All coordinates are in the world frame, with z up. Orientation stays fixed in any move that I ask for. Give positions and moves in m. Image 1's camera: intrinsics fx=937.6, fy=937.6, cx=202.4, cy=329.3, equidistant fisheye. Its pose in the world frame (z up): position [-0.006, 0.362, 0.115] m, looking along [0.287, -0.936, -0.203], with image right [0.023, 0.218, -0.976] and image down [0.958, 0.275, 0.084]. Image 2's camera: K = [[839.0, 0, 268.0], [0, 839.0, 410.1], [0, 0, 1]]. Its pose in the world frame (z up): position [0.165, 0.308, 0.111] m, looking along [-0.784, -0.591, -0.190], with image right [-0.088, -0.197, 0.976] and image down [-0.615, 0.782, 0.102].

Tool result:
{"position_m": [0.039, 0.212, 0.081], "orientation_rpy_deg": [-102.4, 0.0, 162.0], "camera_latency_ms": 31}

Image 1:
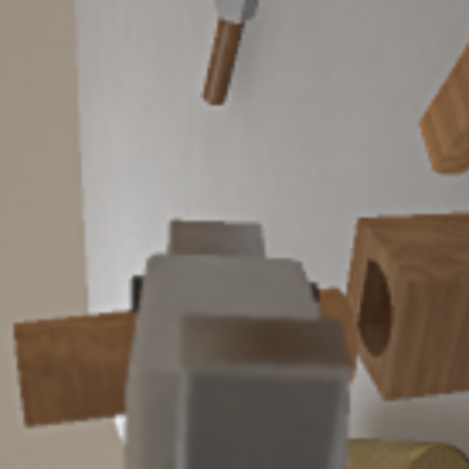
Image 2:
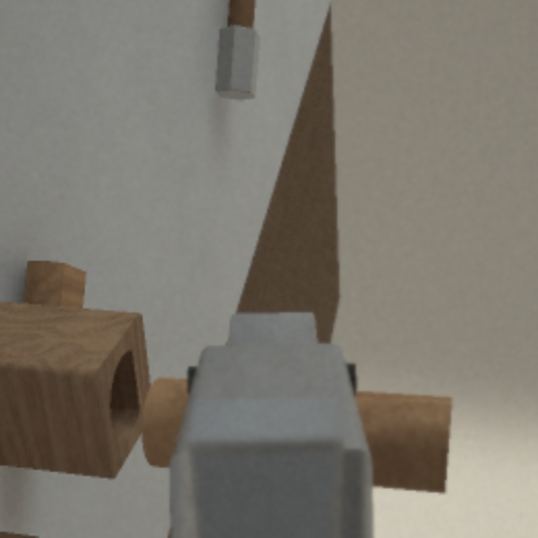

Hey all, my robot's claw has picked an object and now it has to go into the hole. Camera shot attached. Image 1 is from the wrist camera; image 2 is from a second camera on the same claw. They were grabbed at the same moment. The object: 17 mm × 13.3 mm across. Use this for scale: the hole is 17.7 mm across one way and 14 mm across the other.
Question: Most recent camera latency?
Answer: 31 ms
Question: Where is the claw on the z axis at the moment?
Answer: 0.081
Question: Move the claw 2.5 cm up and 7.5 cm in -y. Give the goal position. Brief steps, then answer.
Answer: Now at [0.039, 0.212, 0.081]
Move by [0.000, -0.075, 0.025]
x: 0.039 + 0.000 = 0.039
y: 0.212 - 0.075 = 0.137
z: 0.081 + 0.025 = 0.106
So: [0.039, 0.137, 0.106]
